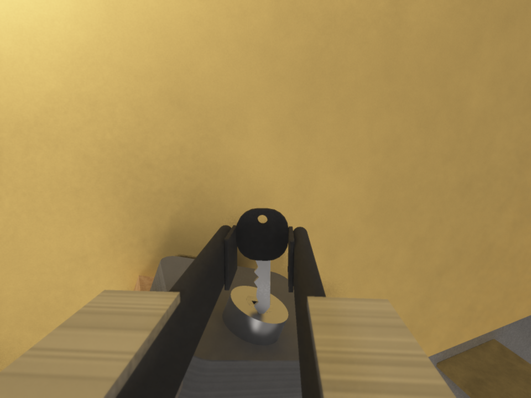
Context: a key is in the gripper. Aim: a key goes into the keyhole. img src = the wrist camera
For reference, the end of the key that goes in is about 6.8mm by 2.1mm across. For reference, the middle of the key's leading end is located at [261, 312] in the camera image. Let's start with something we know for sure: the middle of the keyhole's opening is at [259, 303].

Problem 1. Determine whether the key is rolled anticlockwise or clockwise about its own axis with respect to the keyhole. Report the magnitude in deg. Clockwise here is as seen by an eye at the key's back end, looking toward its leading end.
Can't tell exactly from this view: somewhere between 42° clockwise and 13° clockwise. A closer look or another angle would help.
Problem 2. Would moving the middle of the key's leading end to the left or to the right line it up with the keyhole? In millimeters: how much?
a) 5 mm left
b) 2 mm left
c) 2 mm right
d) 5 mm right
b
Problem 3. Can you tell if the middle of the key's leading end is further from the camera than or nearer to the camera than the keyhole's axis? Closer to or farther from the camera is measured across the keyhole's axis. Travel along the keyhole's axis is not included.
nearer
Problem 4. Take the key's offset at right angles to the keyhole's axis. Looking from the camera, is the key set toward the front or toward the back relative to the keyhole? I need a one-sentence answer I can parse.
It is set toward the front.
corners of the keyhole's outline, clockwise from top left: [251, 300], [265, 302], [267, 305], [253, 304]
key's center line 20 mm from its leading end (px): [262, 266]
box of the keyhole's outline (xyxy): [251, 300, 267, 305]
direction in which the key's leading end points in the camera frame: [-0.01, 0.99, 0.15]
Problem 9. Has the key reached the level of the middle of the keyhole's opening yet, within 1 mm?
yes
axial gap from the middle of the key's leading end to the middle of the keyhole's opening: 1 mm
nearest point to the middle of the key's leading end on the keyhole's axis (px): [260, 302]
